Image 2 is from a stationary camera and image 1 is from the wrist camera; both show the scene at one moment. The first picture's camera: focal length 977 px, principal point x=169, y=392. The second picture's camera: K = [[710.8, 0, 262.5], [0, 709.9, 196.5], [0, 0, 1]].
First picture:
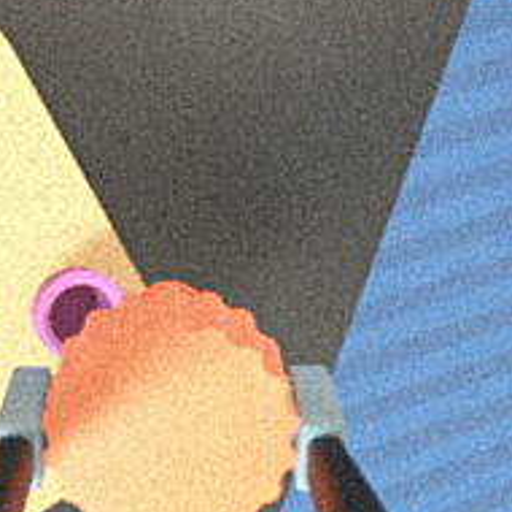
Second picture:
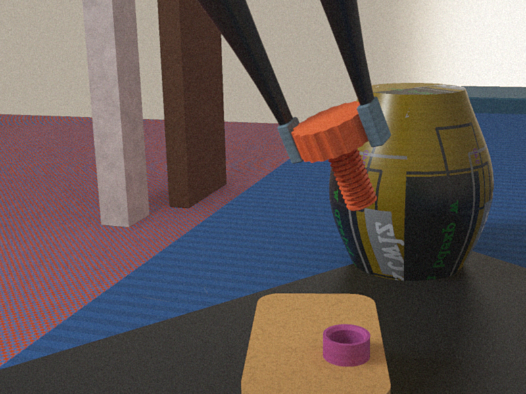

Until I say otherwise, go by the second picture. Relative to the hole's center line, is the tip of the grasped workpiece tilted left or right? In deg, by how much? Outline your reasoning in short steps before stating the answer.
Tip at x=362, y=203
30 mm back along its center line: x=333, y=131
If it were straight, that would be at x=363, y=123
The difference has a component of 29.6 px left
At about 2.79 px/mm, that's 29.6 / 2.79 = 10.6 mm
Its rear end leans asin(10.6 / 30) = 21° that way, so its tip points right
Final answer: right, 21 degrees

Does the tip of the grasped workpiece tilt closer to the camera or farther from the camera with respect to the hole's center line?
farther

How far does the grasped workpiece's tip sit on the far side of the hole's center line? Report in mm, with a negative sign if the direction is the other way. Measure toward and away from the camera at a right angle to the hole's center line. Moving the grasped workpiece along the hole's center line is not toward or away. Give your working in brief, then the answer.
The second picture: tip at x=362, y=203, hole at x=346, y=334
The first picture: tip at x=169, y=318, hole at x=83, y=318
Let g be the gap along the axis, d the offset away from the second picture's camera, and s the offset to the right in the second picture
s ≈ 5.4 mm
In the second picture it looks 48.2 mm out along the axis: 0.9 g + 0.44 d = 48.2
In the first picture it looks 10.2 mm out along the axis: 0.23 g - 0.86 d + 0.45 s = 10.2
Solving: g = 51.3 mm, d = 4.7 mm
Final answer: 4.7
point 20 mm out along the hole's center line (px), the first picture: x=105, y=333
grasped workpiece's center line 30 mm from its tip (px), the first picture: x=169, y=418
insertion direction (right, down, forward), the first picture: [-0.27, -0.20, 0.94]
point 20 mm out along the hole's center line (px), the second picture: x=347, y=286
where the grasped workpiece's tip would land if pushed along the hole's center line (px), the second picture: x=360, y=329
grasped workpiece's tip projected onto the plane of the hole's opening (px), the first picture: x=96, y=283
